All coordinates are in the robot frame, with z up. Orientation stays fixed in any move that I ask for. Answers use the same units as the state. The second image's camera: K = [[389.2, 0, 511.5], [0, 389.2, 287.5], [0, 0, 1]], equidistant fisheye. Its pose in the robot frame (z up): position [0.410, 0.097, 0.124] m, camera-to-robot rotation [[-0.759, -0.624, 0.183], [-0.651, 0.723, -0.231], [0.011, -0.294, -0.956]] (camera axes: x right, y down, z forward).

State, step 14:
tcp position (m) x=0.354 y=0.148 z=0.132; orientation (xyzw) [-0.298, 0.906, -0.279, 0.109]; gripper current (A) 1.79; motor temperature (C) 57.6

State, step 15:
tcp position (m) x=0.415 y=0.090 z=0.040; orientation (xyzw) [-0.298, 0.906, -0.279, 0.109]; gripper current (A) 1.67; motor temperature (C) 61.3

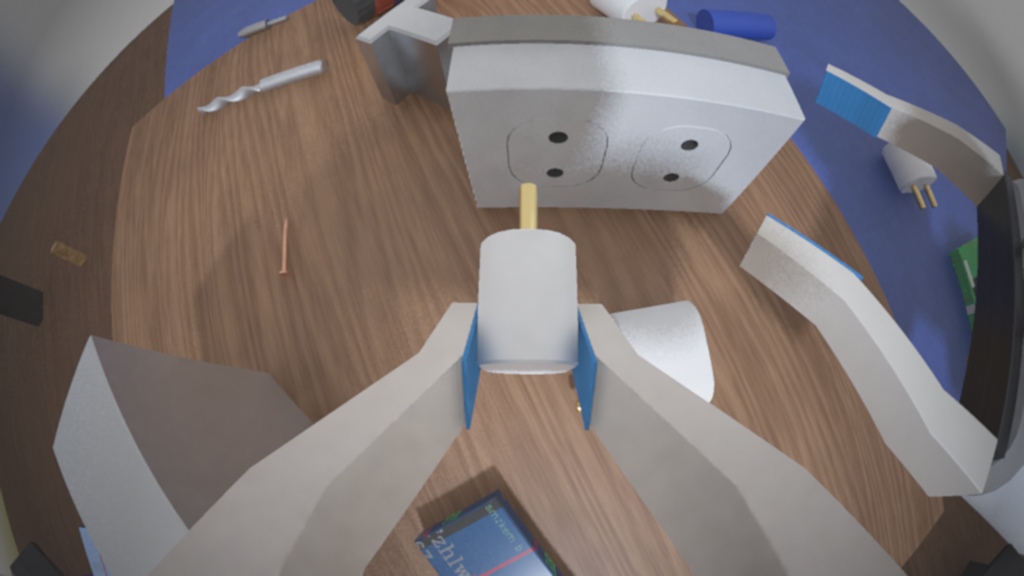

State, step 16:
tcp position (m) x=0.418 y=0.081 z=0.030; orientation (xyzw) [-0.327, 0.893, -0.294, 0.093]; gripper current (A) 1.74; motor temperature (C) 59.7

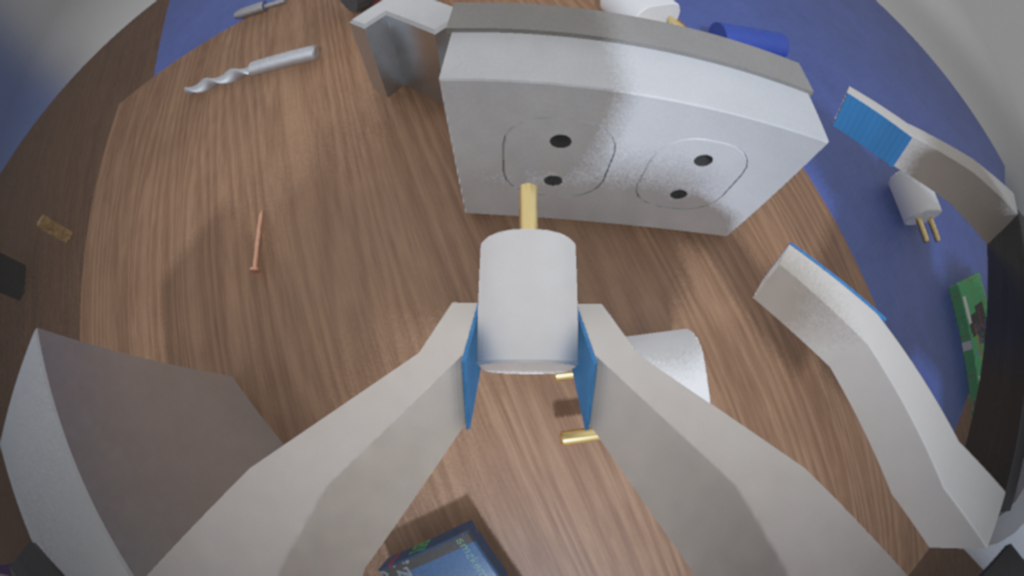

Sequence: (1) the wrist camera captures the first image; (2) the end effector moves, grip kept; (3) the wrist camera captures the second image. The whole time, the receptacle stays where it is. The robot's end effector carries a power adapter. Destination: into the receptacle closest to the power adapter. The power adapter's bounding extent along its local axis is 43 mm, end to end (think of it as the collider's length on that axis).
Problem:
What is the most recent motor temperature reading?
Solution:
59.7 C
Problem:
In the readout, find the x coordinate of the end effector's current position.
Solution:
0.418 m
